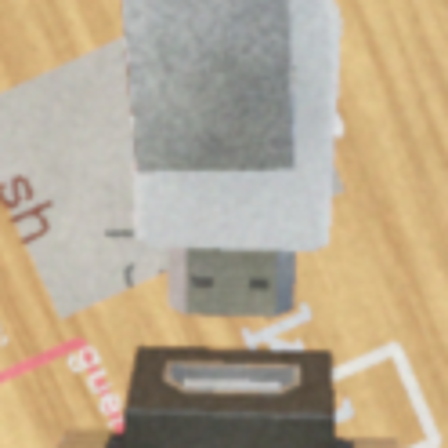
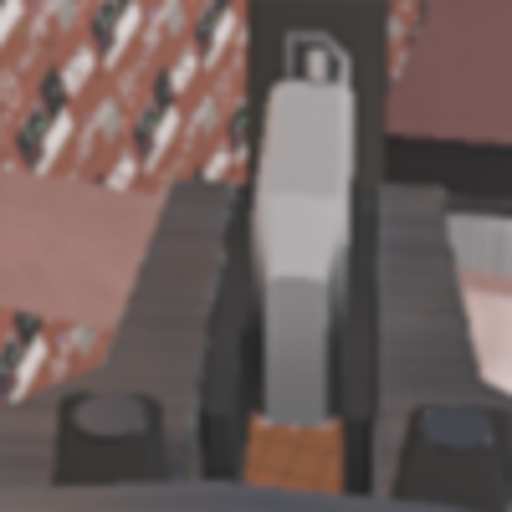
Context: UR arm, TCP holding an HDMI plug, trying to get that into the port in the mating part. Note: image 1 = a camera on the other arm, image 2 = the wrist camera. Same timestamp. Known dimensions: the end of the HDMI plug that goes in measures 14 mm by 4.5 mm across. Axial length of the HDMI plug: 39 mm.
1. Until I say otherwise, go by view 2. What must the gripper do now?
It's lined up and straight, so push it straight in.
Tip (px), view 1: [231, 307]
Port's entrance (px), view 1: [232, 378]
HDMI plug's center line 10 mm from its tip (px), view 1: [232, 226]
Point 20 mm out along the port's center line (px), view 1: [233, 220]
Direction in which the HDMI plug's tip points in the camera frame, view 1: [-0.01, 0.84, 0.54]
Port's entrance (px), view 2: [316, 106]
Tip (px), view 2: [313, 145]
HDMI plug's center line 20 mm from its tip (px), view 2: [305, 240]
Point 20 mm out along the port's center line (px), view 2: [309, 192]
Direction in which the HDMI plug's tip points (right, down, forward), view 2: [0.04, -0.36, 0.93]
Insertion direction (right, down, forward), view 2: [0.04, -0.36, 0.93]
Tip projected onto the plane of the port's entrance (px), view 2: [316, 108]
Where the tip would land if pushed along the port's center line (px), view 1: [230, 378]
